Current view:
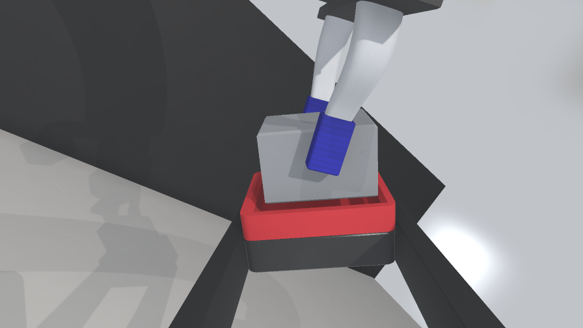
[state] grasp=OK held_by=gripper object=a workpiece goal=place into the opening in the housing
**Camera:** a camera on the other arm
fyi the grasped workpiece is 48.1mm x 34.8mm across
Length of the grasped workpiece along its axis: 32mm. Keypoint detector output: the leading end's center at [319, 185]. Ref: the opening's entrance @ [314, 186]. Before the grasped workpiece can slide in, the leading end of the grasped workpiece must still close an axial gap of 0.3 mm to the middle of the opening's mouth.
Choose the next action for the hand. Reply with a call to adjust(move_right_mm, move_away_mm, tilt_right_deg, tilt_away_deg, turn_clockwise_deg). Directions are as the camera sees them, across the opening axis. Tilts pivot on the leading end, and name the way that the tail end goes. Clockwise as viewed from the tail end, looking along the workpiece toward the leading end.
adjust(-2.2, 0.0, 0, 0, 0)
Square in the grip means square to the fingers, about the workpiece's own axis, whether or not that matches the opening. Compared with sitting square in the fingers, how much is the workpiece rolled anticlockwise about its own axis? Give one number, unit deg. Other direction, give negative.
-6
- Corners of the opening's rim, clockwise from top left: [262, 174], [365, 166], [381, 200], [252, 210]
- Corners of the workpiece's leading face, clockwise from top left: [273, 175], [362, 169], [375, 196], [267, 203]
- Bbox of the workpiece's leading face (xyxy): [267, 169, 375, 203]
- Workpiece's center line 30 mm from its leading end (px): [315, 123]
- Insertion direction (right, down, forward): [0.09, 0.94, 0.33]
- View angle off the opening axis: 67 degrees
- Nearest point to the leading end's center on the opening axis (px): [314, 185]
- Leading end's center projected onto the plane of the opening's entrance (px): [319, 185]
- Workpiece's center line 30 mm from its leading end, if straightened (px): [314, 123]
